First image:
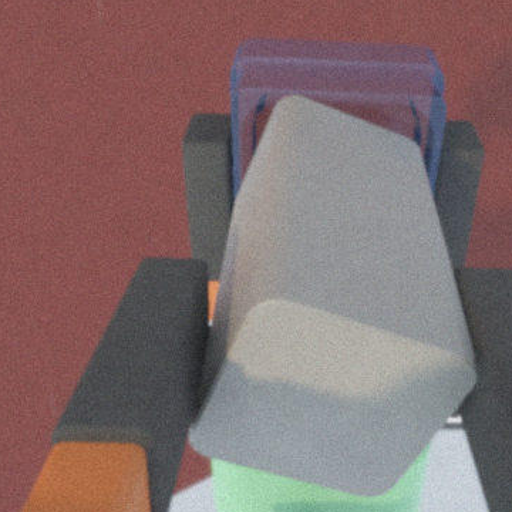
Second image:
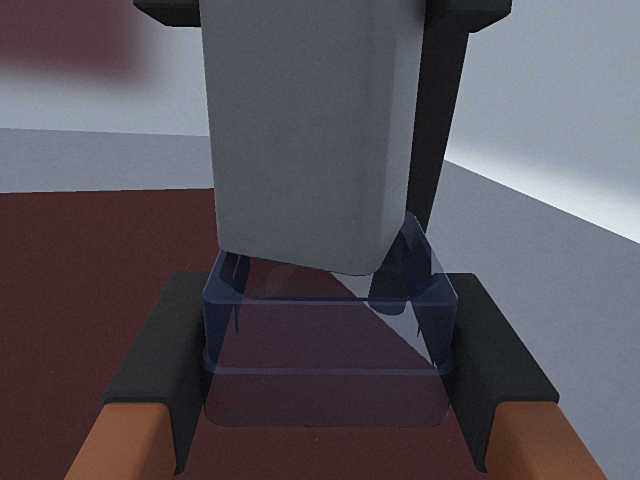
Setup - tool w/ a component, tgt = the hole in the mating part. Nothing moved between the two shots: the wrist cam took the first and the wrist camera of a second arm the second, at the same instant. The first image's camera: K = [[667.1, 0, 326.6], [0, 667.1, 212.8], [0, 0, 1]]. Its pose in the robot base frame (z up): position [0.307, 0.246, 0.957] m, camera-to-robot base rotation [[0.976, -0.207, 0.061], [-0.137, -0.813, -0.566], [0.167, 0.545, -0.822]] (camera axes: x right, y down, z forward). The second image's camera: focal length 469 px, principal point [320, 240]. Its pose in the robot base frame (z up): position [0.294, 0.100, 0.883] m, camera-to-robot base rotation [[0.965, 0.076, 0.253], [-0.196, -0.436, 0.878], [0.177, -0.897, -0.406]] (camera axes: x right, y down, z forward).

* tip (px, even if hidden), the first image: [325, 180]
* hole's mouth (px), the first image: [334, 186]
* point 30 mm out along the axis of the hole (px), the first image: [338, 284]
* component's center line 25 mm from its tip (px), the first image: [326, 259]
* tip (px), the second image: [317, 231]
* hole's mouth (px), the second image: [327, 245]
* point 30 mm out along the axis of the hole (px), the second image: [332, 76]
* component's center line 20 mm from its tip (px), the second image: [319, 125]
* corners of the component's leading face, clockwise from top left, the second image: [213, 249], [280, 198], [405, 216], [371, 279]
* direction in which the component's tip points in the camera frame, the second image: [-0.02, 0.91, 0.42]
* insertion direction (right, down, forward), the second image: [-0.02, 0.91, 0.42]
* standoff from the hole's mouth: 0.17 cm
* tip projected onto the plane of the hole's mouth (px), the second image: [317, 240]
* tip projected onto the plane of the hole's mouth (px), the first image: [325, 176]
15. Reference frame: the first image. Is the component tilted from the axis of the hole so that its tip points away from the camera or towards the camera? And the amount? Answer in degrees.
0 degrees
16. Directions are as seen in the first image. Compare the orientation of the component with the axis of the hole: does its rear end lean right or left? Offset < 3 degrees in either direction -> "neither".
neither
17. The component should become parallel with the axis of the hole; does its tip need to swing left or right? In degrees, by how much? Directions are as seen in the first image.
0 degrees
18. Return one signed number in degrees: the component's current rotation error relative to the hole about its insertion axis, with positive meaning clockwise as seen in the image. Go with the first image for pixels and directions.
21
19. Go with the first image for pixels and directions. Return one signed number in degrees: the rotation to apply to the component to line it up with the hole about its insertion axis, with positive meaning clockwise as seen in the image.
-21
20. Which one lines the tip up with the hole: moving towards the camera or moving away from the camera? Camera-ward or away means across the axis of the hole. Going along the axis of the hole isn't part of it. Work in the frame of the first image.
away
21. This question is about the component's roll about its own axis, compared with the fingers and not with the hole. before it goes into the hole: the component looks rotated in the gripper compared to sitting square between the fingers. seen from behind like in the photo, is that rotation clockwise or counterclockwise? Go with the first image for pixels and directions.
clockwise
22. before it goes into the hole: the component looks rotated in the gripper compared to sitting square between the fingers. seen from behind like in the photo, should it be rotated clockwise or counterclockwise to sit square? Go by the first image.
counterclockwise
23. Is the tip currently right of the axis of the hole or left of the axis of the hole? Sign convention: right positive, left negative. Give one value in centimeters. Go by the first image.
-0.17
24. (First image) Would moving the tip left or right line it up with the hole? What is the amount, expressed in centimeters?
0.17 cm right
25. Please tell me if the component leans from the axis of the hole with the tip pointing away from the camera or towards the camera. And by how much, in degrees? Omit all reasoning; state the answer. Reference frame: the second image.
0 degrees
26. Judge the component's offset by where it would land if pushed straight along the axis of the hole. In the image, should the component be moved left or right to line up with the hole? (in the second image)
Right
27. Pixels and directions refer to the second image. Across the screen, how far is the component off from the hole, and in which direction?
2.0 mm to the left
